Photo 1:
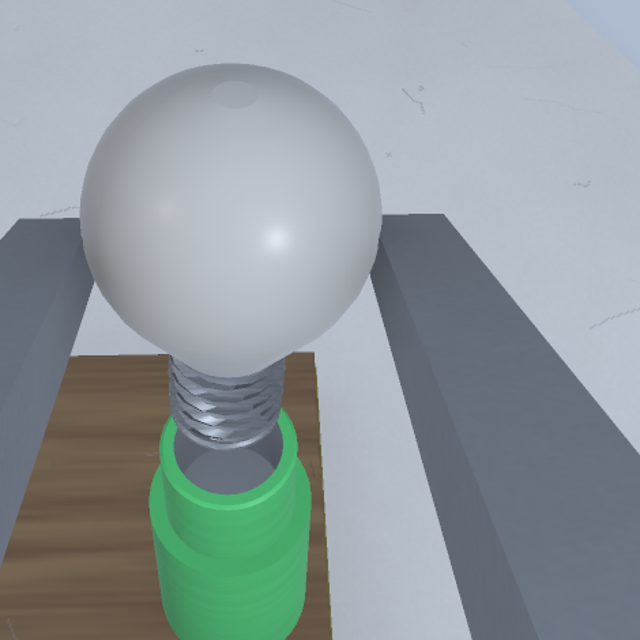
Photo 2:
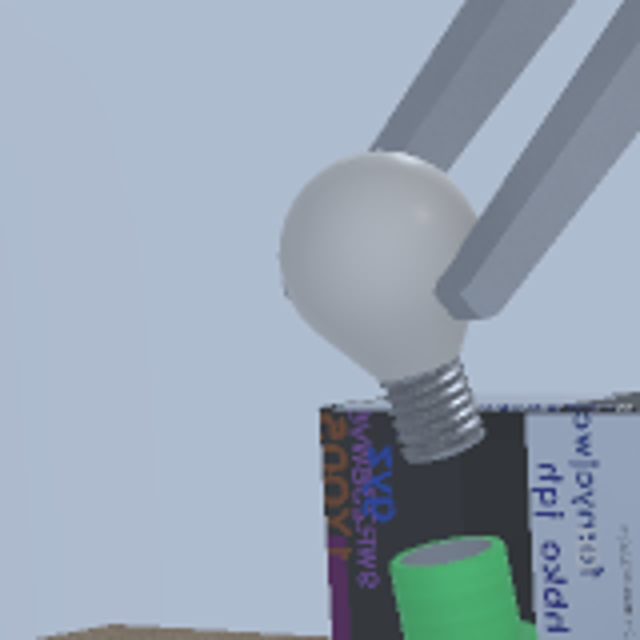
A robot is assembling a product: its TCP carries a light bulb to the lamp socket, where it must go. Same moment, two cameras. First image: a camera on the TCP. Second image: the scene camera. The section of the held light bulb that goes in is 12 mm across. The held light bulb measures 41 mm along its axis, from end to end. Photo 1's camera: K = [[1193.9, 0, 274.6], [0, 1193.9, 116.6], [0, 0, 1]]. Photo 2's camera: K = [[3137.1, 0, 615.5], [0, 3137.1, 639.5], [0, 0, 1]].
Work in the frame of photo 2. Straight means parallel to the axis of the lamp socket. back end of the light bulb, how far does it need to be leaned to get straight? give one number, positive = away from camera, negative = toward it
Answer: +3°
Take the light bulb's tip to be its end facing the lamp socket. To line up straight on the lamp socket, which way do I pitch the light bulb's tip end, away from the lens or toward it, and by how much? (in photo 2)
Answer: Toward the lens, 3°
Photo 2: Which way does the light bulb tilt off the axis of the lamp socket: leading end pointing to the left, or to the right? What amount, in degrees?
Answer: 7° right
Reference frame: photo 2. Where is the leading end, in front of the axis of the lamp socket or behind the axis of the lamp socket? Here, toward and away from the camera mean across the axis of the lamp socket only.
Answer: Behind
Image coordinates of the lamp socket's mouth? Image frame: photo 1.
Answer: (228,443)
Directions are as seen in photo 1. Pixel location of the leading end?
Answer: (225,406)
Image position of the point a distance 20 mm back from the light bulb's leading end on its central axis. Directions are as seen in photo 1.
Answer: (229,272)
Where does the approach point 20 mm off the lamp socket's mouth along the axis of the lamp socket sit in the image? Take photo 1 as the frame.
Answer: (224,345)
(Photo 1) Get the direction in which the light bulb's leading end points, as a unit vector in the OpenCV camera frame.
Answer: [-0.04, 0.78, 0.62]
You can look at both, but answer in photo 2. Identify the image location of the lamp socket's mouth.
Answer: (446,552)
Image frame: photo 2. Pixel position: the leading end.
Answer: (445,447)
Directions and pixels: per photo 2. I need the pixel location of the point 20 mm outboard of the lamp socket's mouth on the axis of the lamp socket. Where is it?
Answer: (417,410)
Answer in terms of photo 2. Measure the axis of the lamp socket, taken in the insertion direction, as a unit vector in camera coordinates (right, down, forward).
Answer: [0.18, 0.95, 0.27]
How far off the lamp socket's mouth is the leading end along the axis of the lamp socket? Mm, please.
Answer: 13.9 mm
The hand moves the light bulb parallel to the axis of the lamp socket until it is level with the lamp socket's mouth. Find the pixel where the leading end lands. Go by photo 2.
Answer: (465,544)
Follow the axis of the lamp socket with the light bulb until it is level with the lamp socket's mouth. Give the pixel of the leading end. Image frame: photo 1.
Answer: (228,471)
